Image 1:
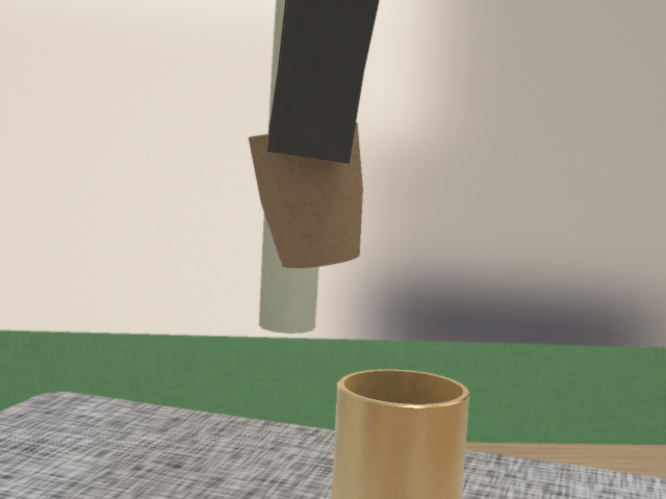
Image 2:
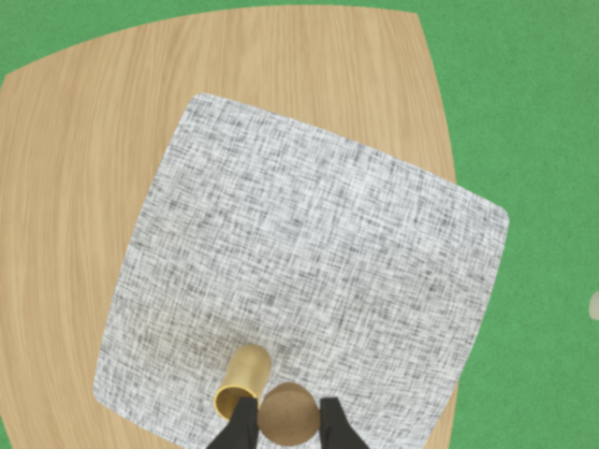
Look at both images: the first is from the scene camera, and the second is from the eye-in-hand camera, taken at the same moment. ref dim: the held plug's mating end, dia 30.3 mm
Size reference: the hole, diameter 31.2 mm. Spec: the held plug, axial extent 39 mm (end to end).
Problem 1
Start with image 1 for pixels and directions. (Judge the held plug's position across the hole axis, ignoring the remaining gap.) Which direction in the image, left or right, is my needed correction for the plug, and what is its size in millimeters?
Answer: Right, 24.9 mm
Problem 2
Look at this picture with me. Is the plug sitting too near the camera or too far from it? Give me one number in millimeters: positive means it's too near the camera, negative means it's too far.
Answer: -36.6 mm
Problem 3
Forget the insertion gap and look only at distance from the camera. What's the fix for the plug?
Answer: Move it toward the camera.
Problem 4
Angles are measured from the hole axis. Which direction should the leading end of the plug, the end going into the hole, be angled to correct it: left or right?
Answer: left
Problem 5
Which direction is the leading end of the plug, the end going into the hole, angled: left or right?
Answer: right
